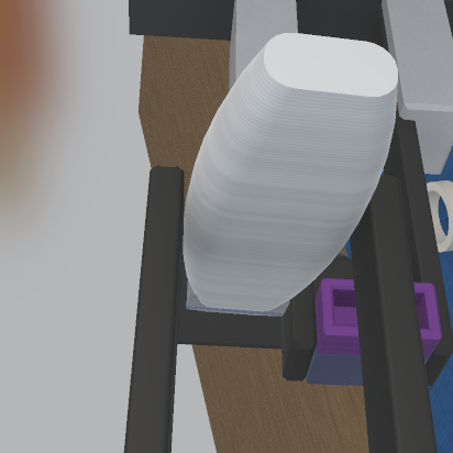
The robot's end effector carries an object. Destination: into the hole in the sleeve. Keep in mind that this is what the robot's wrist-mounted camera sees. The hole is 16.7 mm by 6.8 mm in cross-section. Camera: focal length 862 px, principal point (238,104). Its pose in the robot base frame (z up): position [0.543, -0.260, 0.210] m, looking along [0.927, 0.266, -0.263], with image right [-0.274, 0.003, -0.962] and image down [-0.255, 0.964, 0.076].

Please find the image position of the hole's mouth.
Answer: (381,307)
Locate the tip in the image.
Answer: (230,304)
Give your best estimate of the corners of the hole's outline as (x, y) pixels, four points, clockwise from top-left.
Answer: (333,287), (425,291), (430,327), (335,323)
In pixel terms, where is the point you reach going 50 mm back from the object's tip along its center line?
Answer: (291,159)
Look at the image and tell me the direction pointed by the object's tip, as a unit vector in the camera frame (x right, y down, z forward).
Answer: [-0.16, 0.56, 0.81]
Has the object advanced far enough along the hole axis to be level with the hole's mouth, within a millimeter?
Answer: yes
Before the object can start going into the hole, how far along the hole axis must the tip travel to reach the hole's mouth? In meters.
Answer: 0.0006 m
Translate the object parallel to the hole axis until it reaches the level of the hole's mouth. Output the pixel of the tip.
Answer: (230,305)
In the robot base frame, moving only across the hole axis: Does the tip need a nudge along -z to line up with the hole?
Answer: yes
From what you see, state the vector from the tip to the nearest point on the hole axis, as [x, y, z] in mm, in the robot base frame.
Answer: [-5.6, 1.4, -26.2]
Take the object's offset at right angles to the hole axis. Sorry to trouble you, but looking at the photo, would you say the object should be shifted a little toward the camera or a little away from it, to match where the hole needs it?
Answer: away
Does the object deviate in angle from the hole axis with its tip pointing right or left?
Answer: left
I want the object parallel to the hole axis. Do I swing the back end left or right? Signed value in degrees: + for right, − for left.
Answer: -6
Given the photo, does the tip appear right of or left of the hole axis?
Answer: left
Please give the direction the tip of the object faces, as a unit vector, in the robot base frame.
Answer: [0.66, 0.75, -0.02]
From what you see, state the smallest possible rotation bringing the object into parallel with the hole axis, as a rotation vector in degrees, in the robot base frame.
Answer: [-3, 3, 5]
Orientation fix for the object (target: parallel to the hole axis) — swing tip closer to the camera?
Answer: yes
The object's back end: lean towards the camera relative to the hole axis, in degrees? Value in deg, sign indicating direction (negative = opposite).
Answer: +3
